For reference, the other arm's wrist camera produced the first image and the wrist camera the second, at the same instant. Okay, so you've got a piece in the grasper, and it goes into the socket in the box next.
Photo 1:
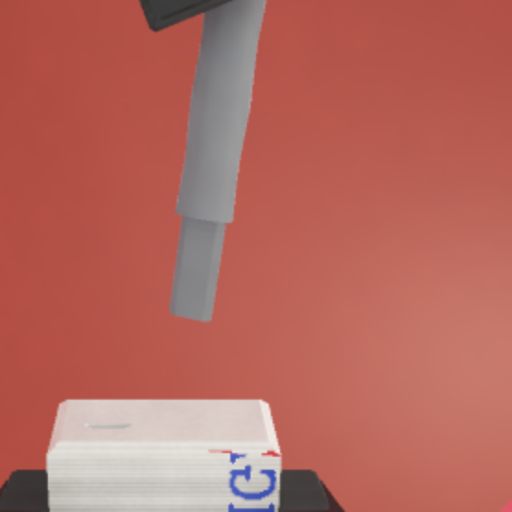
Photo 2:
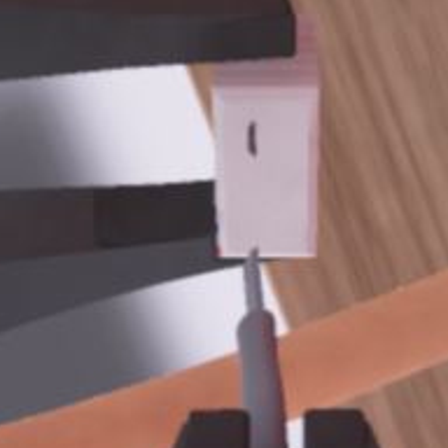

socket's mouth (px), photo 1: (108, 425)
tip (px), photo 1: (188, 317)
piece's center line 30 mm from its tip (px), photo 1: (223, 79)
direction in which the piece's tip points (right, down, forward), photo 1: [-0.13, 0.95, 0.28]
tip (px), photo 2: (248, 259)
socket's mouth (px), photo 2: (252, 139)
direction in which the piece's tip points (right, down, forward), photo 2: [-0.08, -0.66, 0.75]
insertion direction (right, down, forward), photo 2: [0.01, -0.55, 0.83]
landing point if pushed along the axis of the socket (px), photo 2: (250, 199)
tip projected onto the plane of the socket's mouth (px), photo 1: (187, 427)

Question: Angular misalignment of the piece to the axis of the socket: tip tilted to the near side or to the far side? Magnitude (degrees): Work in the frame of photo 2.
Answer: near side, 7.4 degrees

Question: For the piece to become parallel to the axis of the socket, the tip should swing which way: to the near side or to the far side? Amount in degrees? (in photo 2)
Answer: far side, 7.4 degrees

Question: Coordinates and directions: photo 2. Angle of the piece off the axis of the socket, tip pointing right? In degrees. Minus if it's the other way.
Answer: -5.0

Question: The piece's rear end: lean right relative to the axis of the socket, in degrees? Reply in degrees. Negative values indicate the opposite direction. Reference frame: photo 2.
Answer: +5.0

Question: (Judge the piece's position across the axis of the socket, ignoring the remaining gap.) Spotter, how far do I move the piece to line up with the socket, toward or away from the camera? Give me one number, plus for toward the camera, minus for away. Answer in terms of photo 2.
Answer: +10.8 mm

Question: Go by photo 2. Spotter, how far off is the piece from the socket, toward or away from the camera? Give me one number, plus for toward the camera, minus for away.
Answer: -10.8 mm

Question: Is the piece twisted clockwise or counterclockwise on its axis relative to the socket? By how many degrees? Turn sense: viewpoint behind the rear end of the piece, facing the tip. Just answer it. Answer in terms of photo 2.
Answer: clockwise, 19.9 degrees

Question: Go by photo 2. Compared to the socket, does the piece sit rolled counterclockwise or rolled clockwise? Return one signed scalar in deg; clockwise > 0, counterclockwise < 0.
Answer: +19.9
